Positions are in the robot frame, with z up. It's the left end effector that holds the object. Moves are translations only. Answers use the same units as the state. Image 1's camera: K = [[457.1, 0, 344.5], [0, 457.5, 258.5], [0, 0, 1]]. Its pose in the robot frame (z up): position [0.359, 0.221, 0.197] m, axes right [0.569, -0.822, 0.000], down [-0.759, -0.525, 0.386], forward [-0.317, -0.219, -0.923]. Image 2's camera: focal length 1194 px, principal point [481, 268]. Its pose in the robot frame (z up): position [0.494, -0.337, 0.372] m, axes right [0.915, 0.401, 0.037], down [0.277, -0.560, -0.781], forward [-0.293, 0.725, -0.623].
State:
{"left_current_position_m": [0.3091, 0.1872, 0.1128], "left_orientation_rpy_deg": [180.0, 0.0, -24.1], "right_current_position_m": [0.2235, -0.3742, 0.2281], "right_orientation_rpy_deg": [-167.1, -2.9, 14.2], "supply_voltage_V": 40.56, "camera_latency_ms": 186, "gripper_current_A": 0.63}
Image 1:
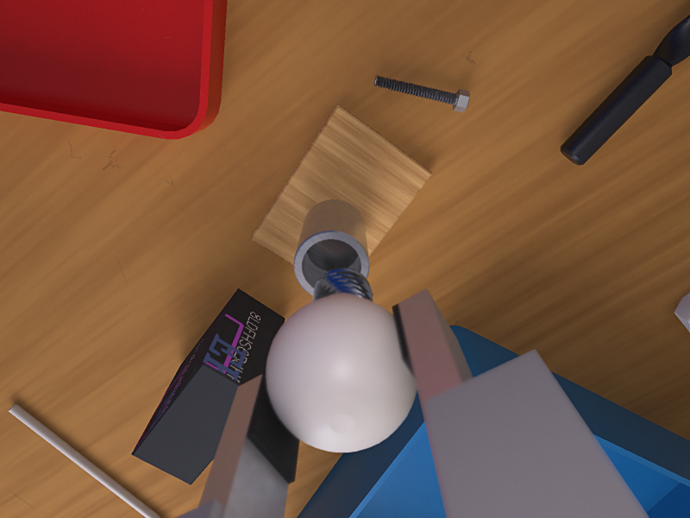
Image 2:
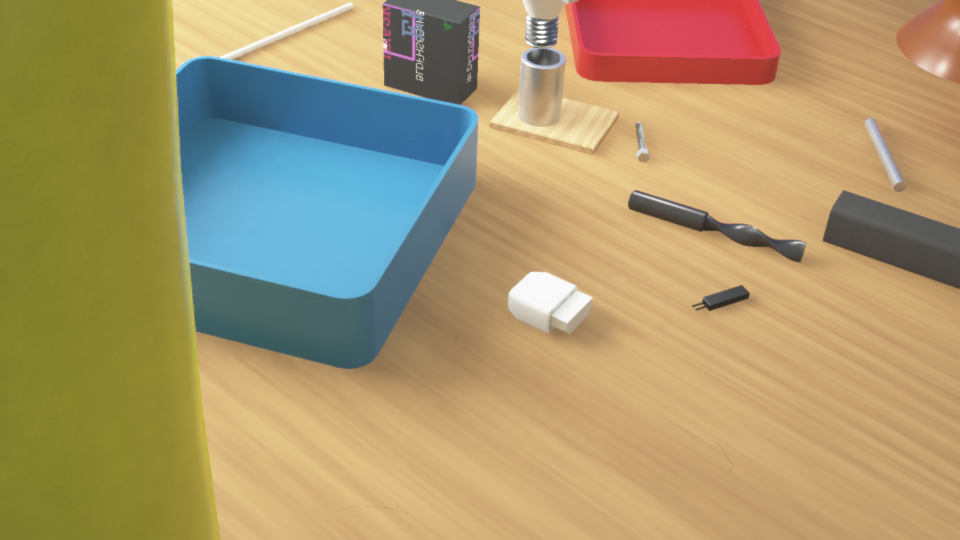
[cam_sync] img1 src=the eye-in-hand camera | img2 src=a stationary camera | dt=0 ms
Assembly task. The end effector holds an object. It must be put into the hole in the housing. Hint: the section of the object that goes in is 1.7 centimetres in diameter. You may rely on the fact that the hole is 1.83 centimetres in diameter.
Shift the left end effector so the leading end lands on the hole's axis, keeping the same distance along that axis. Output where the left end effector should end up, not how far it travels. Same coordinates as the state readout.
[0.3097, 0.1919, 0.1128]
